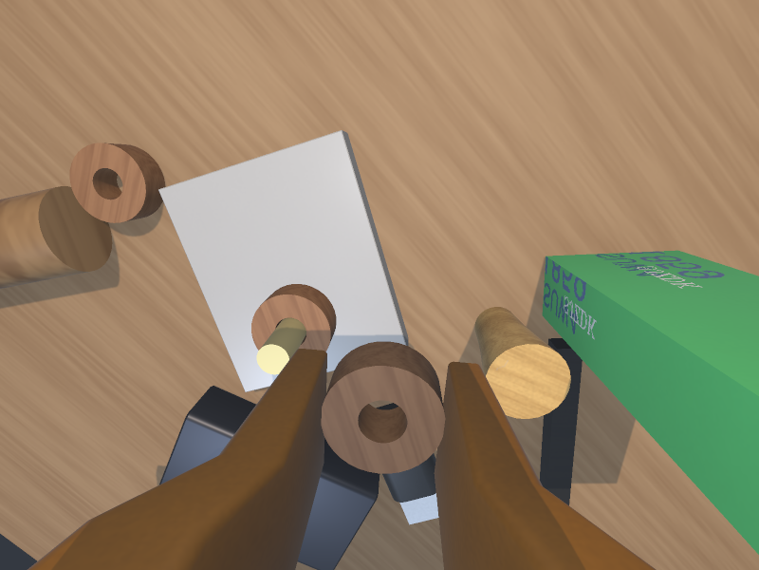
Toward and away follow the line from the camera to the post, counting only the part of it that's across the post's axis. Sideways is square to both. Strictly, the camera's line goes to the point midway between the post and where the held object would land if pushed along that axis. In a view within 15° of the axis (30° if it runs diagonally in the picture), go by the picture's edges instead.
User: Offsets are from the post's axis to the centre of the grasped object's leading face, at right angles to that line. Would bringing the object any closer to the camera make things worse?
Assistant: Yes
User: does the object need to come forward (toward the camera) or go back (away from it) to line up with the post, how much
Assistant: back, 9.3 mm
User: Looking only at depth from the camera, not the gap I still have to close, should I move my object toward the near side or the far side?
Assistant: Toward the far side.
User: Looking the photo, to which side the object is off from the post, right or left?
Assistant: Right
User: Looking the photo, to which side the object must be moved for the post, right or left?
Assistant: Left
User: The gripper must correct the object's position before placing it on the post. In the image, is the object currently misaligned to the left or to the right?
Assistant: To the right
